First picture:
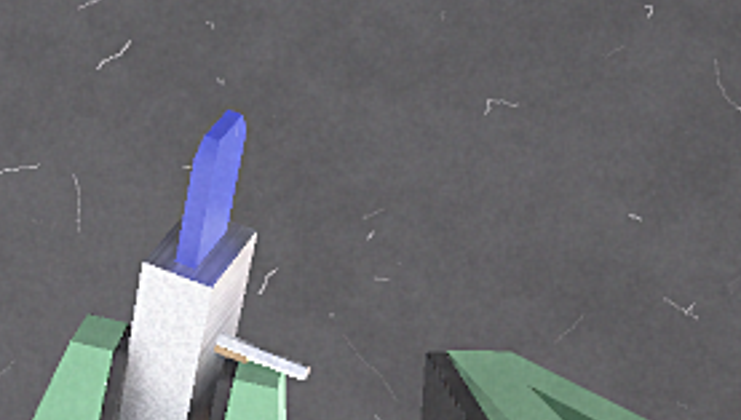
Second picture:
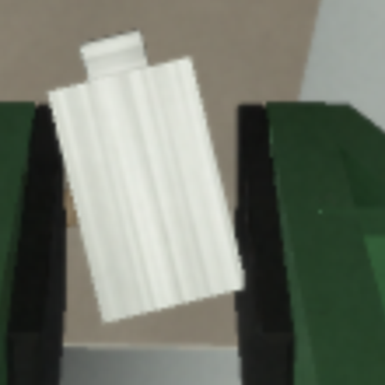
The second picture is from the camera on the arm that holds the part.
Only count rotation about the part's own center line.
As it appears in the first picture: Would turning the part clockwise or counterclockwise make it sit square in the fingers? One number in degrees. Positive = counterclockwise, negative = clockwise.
14

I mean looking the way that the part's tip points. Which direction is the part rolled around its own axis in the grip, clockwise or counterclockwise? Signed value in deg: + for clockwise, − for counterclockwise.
-14

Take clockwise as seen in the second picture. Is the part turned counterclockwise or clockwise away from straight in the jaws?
counterclockwise

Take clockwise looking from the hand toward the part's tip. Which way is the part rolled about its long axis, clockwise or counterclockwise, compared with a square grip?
counterclockwise
